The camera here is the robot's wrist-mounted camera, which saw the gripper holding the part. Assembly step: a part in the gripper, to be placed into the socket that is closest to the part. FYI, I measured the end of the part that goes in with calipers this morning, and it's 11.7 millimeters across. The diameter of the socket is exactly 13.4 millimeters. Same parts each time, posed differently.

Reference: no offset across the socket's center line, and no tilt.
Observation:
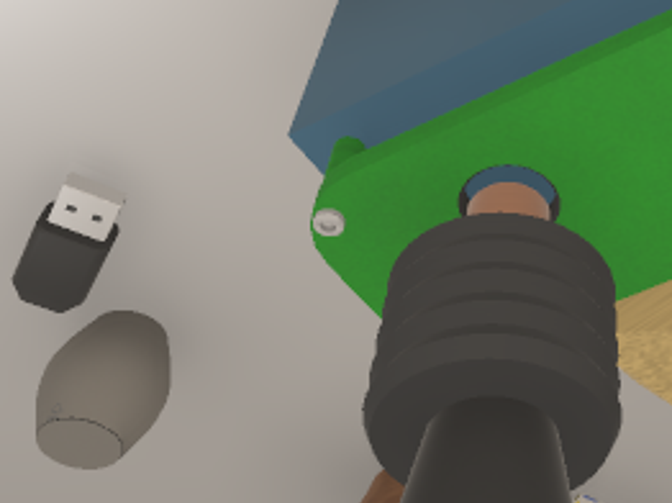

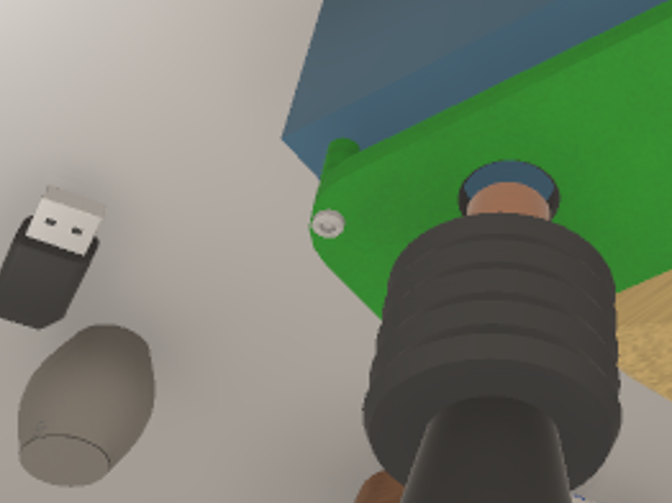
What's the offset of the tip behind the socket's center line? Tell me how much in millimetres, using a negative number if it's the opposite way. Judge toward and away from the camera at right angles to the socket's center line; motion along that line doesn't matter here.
0.1
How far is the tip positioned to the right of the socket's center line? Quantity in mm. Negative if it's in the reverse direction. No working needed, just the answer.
-0.1
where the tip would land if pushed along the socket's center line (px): (508, 200)
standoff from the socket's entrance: 2.7 mm
